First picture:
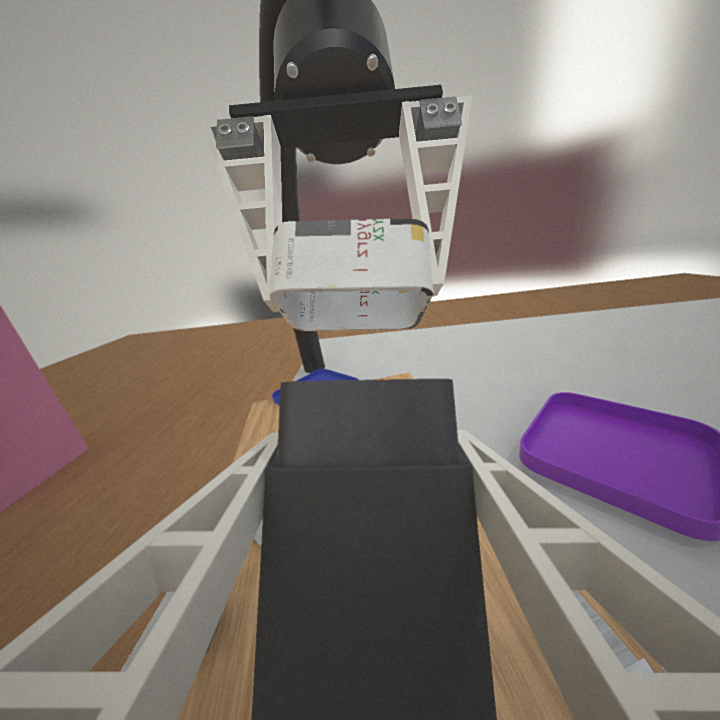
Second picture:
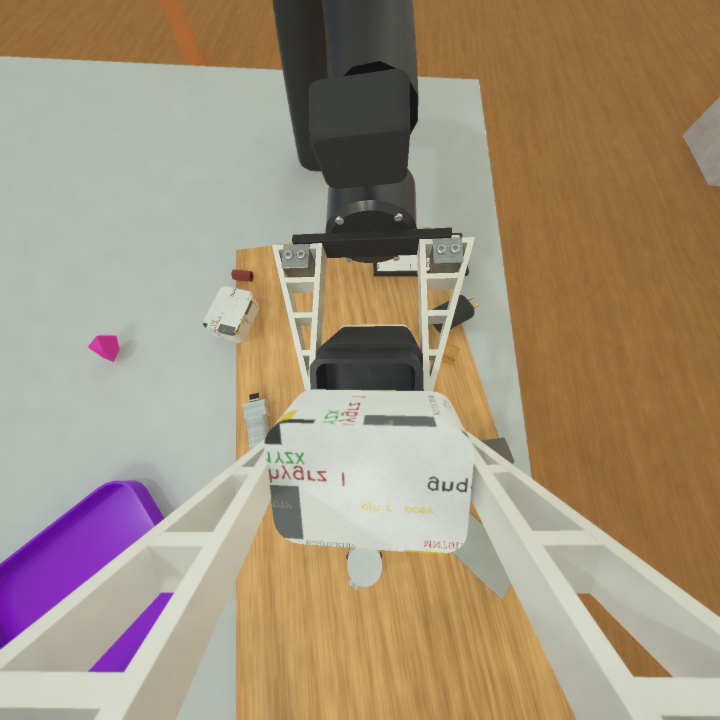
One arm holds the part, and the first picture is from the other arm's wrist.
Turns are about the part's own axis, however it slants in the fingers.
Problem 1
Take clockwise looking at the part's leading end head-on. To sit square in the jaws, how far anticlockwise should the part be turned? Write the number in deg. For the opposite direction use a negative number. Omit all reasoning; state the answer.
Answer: 0
